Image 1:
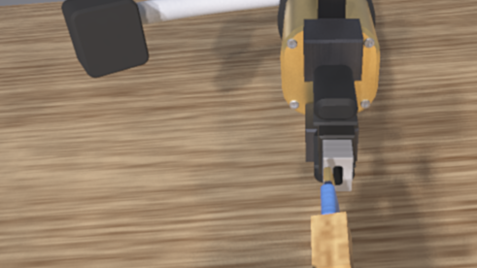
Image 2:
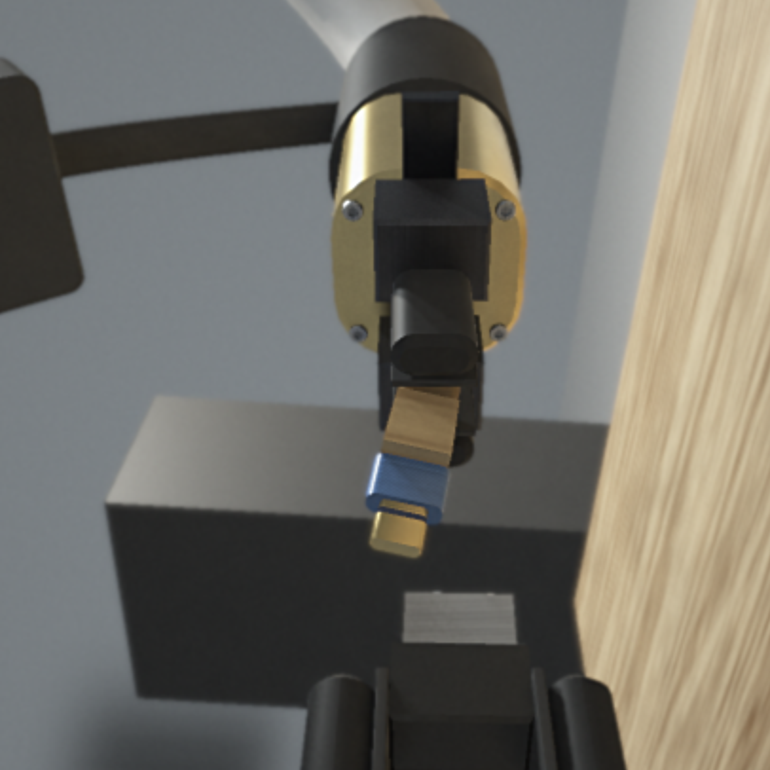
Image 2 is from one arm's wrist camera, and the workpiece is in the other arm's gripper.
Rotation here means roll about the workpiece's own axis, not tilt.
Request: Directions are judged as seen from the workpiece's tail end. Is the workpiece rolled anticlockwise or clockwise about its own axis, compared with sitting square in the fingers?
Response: Anticlockwise
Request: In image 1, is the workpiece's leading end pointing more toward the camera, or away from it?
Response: Away
